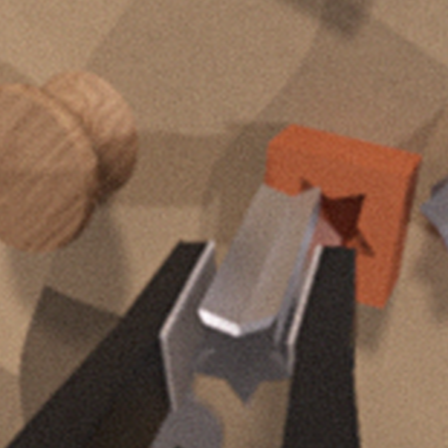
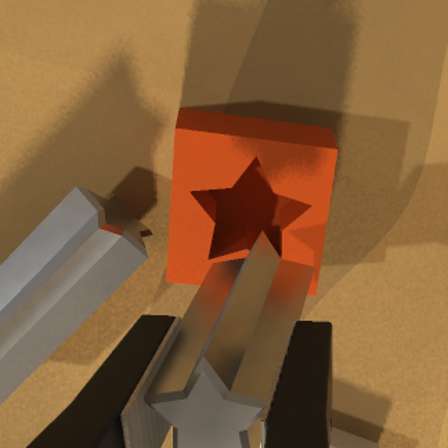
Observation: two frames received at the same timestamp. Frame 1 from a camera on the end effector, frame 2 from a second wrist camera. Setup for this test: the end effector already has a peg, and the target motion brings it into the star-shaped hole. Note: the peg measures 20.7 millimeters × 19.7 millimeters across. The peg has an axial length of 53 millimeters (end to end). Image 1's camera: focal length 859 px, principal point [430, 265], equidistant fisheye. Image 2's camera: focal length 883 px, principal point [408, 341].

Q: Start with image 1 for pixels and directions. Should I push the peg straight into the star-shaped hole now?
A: Not yet. Tilt the peg's tail end 11° left and 2° toward the top of the picture, pivoting on its tip. Turn it 9° clockwise, as seen from its tail end. Move the peg 2.3 mm right and 7.7 mm toward the bottom of the picture. Then push it straight in.
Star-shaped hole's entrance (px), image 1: [326, 227]
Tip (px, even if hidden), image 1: [293, 220]
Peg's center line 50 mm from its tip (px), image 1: [245, 349]
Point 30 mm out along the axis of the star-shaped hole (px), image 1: [280, 285]
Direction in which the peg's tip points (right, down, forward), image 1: [0.02, -0.47, 0.88]
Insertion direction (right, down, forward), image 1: [0.21, -0.43, 0.88]
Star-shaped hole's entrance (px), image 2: [249, 217]
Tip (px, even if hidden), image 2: [265, 278]
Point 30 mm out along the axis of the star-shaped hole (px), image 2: [251, 277]
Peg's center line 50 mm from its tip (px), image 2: [212, 409]
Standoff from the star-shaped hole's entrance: 14.6 mm
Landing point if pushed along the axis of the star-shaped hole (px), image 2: [263, 249]
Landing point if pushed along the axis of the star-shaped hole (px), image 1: [315, 196]
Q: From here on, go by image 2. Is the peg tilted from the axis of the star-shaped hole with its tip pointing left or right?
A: Right
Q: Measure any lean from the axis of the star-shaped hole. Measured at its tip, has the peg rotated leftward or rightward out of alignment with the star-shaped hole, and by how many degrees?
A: Rightward, 11°
